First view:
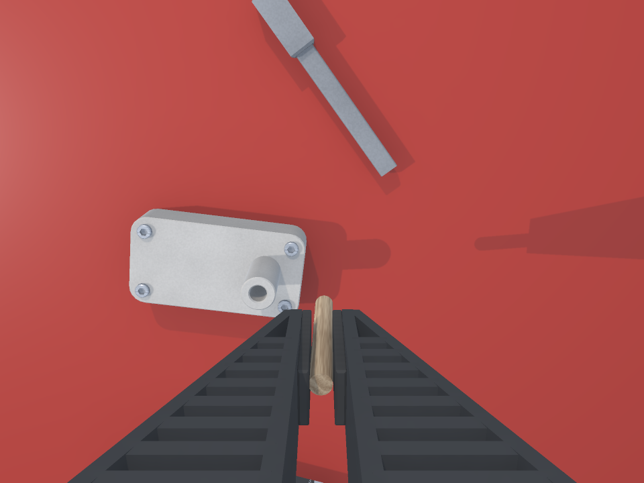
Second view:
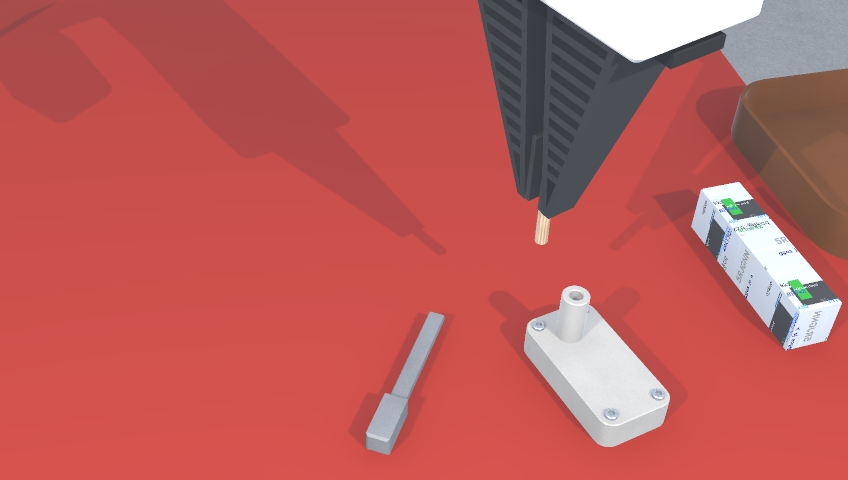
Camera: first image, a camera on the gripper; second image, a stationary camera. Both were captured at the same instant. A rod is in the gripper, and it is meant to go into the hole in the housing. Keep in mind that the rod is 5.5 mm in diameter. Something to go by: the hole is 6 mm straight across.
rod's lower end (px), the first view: (324, 303)
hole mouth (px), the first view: (258, 294)
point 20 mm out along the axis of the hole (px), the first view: (250, 318)
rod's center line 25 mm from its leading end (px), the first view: (322, 337)
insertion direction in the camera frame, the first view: [0.00, -0.28, 0.96]
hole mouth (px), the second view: (576, 294)
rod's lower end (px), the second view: (541, 240)
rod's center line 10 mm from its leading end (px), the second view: (543, 223)
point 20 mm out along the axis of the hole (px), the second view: (582, 260)
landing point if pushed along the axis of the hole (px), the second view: (537, 266)
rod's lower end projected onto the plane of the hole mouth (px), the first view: (323, 285)
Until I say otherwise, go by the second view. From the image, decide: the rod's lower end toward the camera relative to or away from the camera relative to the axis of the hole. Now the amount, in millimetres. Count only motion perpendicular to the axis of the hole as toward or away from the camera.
13.4 mm away
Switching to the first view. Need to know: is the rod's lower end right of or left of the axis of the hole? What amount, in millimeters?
21.9 mm right
